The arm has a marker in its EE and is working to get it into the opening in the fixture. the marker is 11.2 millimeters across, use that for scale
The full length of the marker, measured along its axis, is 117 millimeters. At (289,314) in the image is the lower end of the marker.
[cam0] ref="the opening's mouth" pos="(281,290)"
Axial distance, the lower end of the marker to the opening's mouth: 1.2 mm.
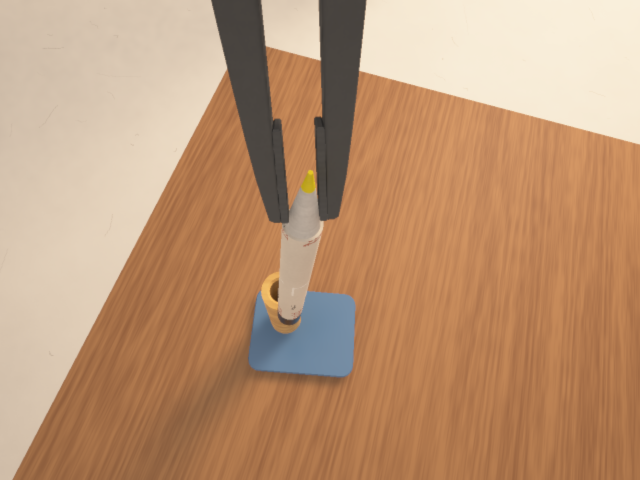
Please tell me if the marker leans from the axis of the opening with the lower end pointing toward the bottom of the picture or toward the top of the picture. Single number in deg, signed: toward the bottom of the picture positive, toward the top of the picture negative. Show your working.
Lower end at (289,314)
50 mm back along its center line: (294,278)
If it were straight, that would be at (285,285)
The difference has a component of 7.3 px toward the top of the picture
At about 2.64 px/mm, that's 7.3 / 2.64 = 2.8 mm
Its rear end leans asin(2.8 / 50) = 3° that way, so its lower end points toward the bottom of the picture
=> 3

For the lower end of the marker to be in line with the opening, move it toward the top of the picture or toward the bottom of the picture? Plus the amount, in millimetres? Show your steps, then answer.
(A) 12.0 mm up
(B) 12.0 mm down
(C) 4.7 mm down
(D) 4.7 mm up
Lower end at (289,314), opening at (281,290)
Gap along the axis ≈ 1.2 mm
Pushed straight in, it lands at (289,314)
Its miss has a component of 24.2 px toward the bottom of the picture
Scale that way ≈ 2.02 px/mm
Offset = 24.2 / 2.02 = 12.0 mm
=> A

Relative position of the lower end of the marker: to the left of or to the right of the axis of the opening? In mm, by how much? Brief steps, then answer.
Lower end at (289,314), opening at (281,290)
Gap along the axis ≈ 1.2 mm
Pushed straight in, it lands at (289,314)
Its miss has a component of 8.7 px right
Scale that way ≈ 2.05 px/mm
Offset = 8.7 / 2.05 = 4.2 mm
=> 4.2 mm right

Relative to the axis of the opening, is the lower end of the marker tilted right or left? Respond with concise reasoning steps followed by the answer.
Lower end at (289,314)
50 mm back along its center line: (294,278)
If it were straight, that would be at (285,285)
The difference has a component of 8.8 px right
At about 2.74 px/mm, that's 8.8 / 2.74 = 3.2 mm
Its rear end leans asin(3.2 / 50) = 4° that way, so its lower end points left
=> left
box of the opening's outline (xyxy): [269, 279, 293, 302]
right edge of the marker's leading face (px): (298,314)
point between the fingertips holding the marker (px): (303,214)
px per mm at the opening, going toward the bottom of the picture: 2.0
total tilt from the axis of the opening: 5°
